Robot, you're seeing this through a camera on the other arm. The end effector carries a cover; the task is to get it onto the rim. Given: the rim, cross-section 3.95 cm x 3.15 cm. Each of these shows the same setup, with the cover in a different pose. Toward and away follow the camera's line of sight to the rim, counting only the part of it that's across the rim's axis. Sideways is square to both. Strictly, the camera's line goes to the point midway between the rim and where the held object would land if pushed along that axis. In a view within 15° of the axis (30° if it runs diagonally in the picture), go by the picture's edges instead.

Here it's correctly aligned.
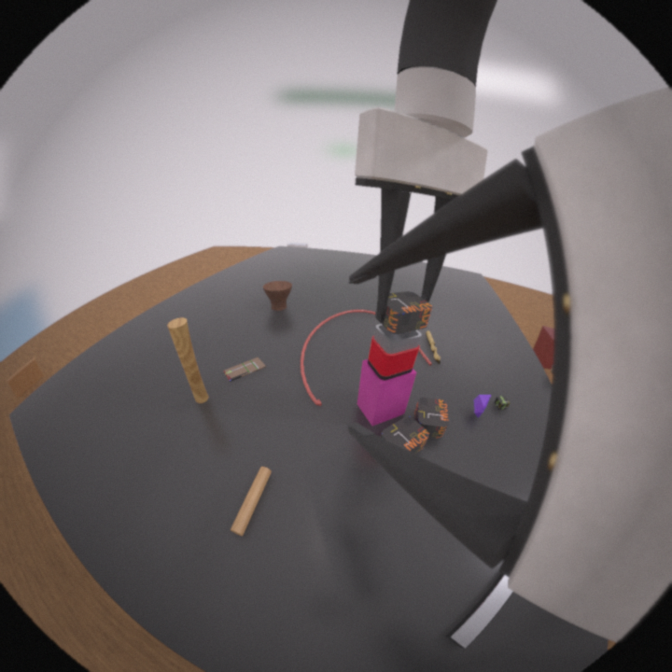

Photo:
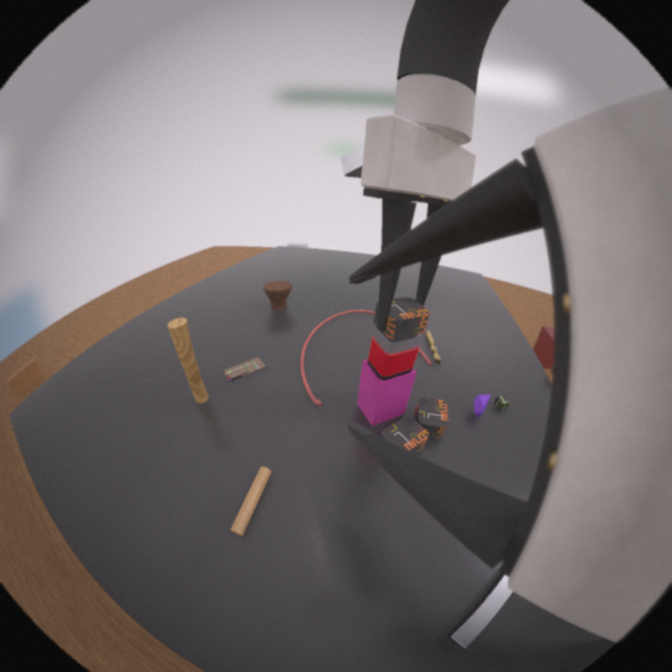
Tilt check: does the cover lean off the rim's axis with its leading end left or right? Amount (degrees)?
0°
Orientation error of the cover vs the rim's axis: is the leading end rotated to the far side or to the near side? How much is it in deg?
0°
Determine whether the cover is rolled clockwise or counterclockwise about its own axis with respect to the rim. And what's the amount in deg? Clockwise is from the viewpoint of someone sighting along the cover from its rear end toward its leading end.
0°
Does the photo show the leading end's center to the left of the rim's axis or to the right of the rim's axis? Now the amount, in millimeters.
0 mm
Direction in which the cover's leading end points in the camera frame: [-0.06, 0.82, 0.58]
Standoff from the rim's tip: 4 mm

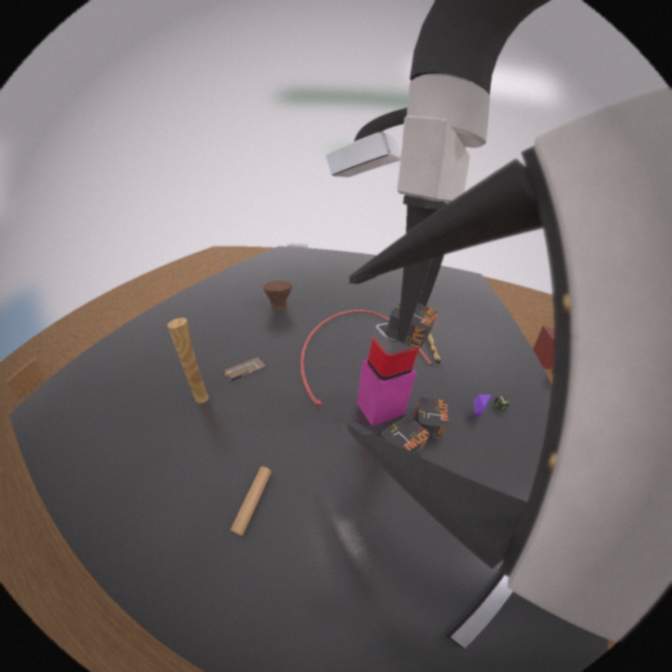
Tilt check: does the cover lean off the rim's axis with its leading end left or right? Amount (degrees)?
3° left
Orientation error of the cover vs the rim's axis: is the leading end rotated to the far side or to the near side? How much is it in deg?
0°
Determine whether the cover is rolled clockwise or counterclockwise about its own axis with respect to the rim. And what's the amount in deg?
32° counterclockwise
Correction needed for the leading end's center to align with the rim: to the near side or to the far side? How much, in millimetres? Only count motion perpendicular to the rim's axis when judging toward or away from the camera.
4 mm to the far side
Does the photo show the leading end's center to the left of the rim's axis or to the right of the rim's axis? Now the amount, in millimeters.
11 mm right
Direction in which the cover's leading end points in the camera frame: [-0.11, 0.80, 0.59]
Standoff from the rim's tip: 4 mm

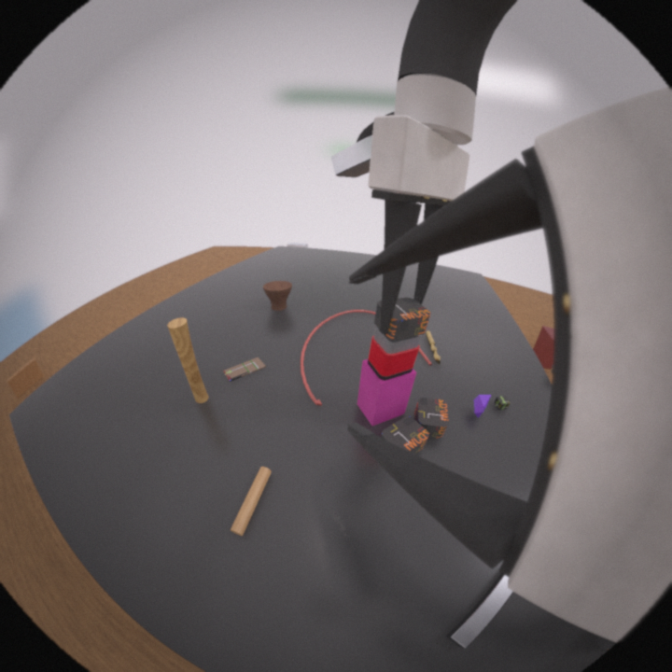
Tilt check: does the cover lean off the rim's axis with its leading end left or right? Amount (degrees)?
0°
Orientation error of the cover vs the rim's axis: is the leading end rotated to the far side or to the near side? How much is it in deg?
0°
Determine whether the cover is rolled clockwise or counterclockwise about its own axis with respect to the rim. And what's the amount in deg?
0°
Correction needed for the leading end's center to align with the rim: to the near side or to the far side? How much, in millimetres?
0 mm
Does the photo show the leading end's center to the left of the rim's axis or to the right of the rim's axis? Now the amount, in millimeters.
0 mm
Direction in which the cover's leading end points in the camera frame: [-0.07, 0.81, 0.58]
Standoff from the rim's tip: 4 mm

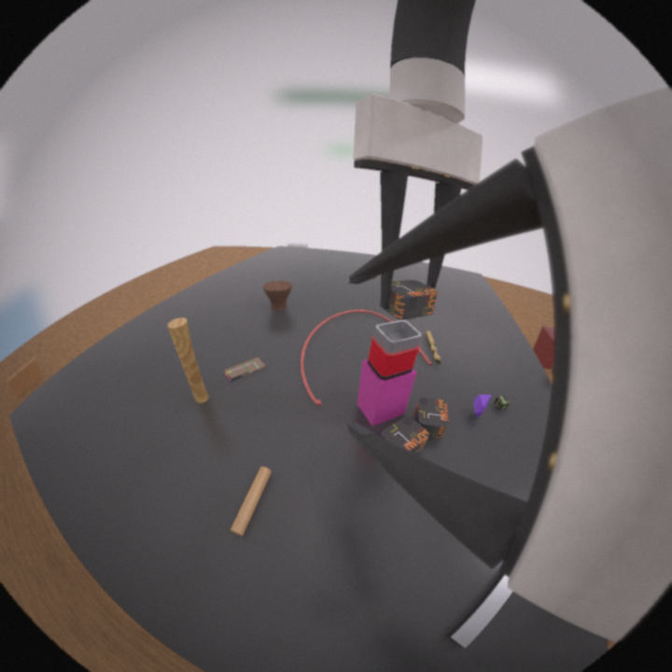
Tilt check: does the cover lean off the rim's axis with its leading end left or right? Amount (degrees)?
3° right
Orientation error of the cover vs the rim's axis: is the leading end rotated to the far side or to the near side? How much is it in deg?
3° to the near side
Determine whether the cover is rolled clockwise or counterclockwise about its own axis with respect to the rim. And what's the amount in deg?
2° counterclockwise
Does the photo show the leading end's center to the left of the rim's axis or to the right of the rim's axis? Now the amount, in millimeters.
3 mm right
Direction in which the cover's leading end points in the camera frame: [-0.04, 0.86, 0.52]
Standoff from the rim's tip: 25 mm

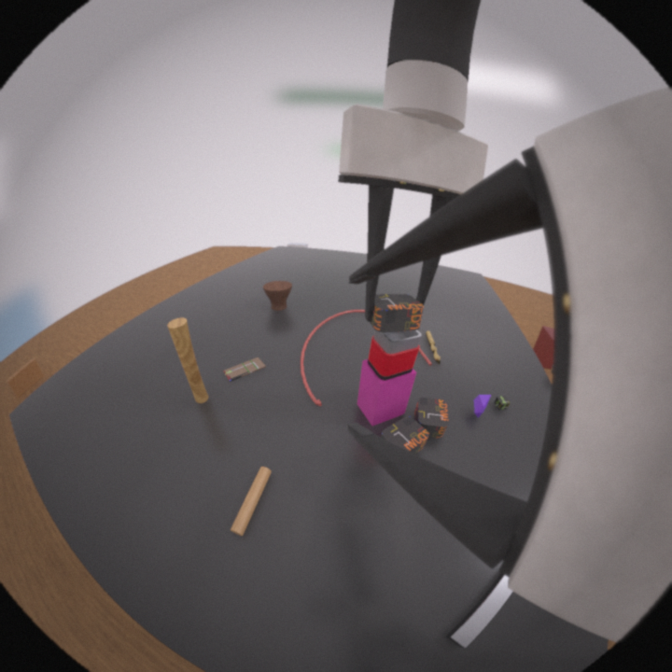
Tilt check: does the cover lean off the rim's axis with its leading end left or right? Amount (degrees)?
4° right
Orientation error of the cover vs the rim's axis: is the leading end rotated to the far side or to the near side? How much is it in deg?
5° to the near side
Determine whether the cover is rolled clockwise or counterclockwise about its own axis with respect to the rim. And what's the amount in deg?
13° clockwise
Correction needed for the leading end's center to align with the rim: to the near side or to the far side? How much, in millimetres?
8 mm to the far side
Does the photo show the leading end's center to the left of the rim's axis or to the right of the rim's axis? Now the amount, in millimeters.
7 mm left
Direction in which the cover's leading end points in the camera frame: [-0.03, 0.87, 0.49]
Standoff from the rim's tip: 12 mm

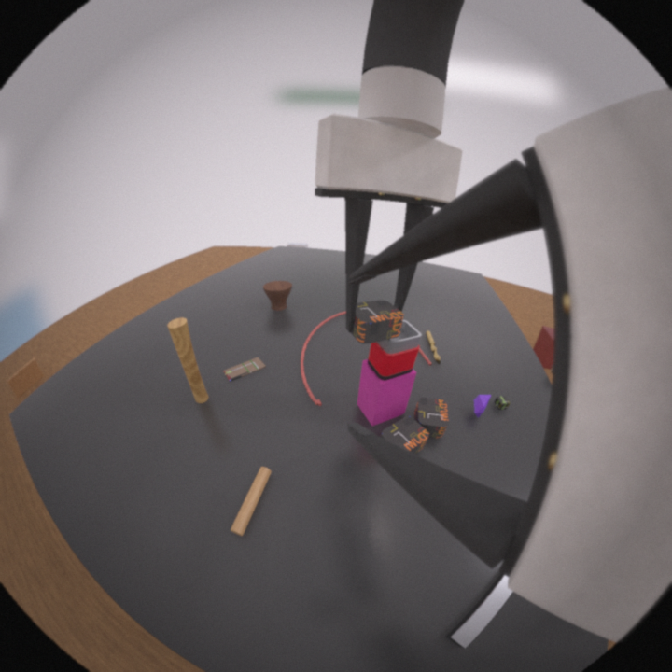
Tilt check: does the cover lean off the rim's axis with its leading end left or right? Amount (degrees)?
1° right
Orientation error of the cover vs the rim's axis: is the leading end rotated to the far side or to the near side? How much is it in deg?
2° to the near side
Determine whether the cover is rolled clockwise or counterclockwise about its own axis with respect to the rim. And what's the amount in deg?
0°
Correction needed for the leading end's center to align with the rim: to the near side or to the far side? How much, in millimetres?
13 mm to the far side
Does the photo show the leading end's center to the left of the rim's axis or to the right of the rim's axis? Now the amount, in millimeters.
25 mm left
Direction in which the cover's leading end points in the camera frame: [-0.05, 0.84, 0.55]
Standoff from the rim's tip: 2 mm
